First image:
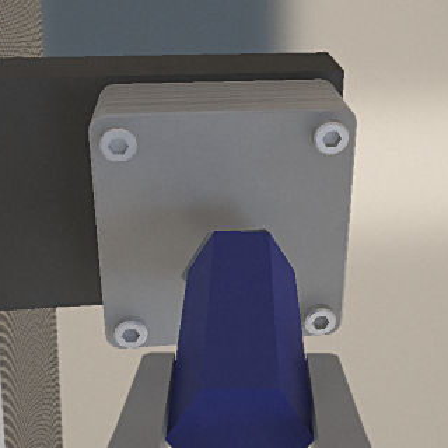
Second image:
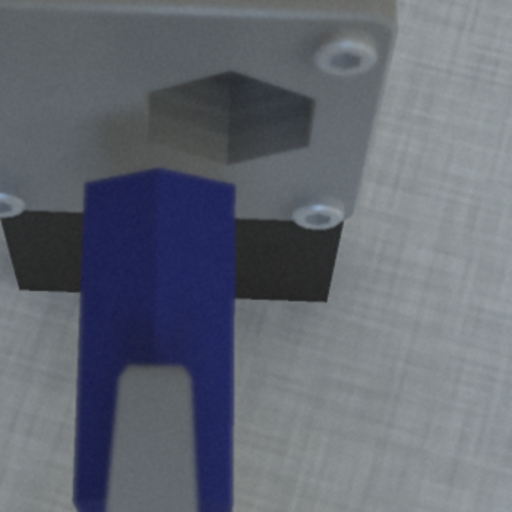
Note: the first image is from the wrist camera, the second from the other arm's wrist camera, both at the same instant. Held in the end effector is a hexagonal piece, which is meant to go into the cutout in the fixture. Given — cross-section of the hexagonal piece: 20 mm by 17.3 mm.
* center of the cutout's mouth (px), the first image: [237, 272]
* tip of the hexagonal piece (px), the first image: [241, 271]
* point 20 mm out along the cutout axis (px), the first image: [247, 338]
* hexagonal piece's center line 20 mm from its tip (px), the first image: [240, 348]
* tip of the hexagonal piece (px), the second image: [160, 198]
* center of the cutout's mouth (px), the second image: [229, 120]
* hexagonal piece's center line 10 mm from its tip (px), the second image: [159, 279]
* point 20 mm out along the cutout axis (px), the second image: [223, 273]
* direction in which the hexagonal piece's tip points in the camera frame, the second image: [0.02, -0.96, 0.29]
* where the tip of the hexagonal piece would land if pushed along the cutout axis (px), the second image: [165, 119]
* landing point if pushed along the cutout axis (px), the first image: [236, 240]
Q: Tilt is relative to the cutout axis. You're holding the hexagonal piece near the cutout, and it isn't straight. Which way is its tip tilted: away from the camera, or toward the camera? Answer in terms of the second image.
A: toward
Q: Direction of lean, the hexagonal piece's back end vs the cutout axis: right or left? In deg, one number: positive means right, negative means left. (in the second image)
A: 2
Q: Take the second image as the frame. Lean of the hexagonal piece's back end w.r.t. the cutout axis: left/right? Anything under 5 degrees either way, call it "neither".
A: neither
